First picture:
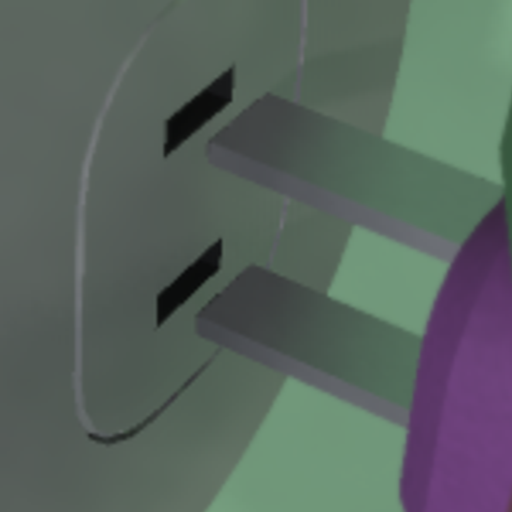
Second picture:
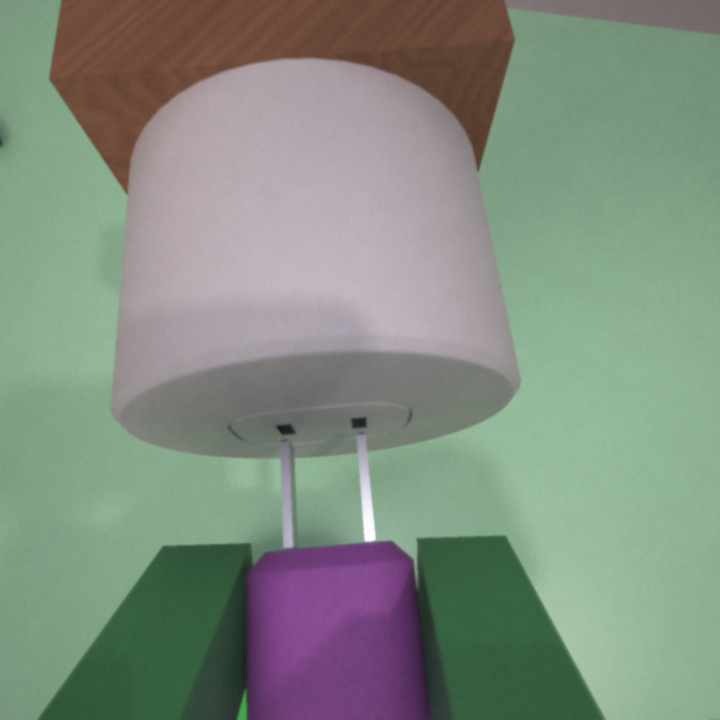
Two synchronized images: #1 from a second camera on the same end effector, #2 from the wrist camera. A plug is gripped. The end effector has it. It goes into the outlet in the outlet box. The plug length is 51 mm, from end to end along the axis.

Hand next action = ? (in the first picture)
It's lined up and straight, so slide it straight in.
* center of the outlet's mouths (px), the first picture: [194, 198]
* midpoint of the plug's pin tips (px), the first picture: [226, 213]
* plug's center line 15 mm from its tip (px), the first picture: [449, 308]
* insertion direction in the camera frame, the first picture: [-0.86, -0.38, 0.34]
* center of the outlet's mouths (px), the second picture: [322, 426]
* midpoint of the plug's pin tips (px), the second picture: [324, 439]
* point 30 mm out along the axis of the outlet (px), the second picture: [335, 617]
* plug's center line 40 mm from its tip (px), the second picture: [341, 712]
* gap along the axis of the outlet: 2.4 mm
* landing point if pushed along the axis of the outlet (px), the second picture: [323, 426]
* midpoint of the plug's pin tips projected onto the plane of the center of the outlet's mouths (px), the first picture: [192, 199]
